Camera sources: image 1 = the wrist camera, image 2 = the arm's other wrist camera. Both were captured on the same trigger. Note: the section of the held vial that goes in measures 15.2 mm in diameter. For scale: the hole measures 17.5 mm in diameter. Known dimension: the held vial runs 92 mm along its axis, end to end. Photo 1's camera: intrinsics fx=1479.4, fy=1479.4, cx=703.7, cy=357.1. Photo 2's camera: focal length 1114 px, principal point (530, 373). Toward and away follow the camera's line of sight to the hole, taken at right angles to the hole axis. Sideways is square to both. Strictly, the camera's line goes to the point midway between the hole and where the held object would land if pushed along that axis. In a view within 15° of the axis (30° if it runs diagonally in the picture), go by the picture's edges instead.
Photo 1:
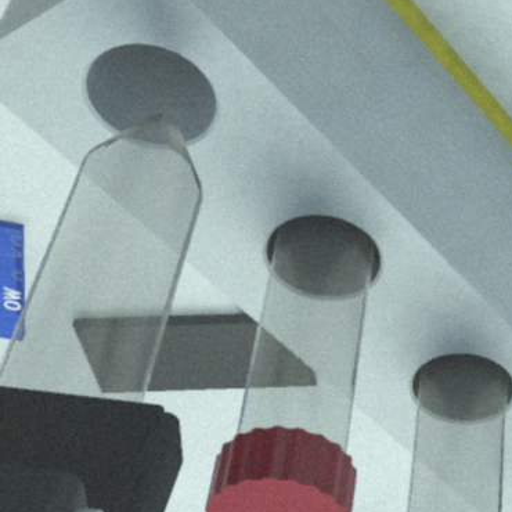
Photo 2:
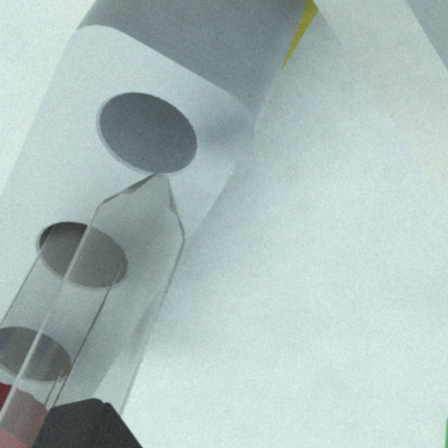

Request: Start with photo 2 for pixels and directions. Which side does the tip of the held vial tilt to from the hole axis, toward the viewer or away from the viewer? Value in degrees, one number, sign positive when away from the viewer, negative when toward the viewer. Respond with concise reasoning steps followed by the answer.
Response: Tip at (159, 181)
30 mm back along its center line: (112, 295)
If it were straight, that would be at (104, 297)
The difference has a component of 5.5 px toward the viewer
At about 4.21 px/mm, that's 5.5 / 4.21 = 1.3 mm
Its rear end leans asin(1.3 / 30) = 2° that way, so its tip points away from the viewer
Answer: 2
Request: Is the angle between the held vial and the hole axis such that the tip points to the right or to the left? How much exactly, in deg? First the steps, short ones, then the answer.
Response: Tip at (159, 181)
30 mm back along its center line: (112, 295)
If it were straight, that would be at (104, 297)
The difference has a component of 6.5 px to the right
At about 6.75 px/mm, that's 6.5 / 6.75 = 1.0 mm
Its rear end leans asin(1.0 / 30) = 2° that way, so its tip points to the left
Answer: left, 2°
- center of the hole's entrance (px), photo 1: (151, 97)
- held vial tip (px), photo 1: (162, 124)
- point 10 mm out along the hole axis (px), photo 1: (136, 143)
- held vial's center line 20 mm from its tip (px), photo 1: (130, 217)
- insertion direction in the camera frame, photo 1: [-0.06, -0.73, 0.68]
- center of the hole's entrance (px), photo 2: (147, 135)
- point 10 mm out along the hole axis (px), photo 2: (130, 169)
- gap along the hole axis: 9.9 mm
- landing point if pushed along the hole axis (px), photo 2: (175, 148)
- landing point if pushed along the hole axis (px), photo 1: (176, 80)
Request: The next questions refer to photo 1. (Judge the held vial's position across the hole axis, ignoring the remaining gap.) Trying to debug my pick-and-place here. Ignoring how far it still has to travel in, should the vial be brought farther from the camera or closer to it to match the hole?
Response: Farther
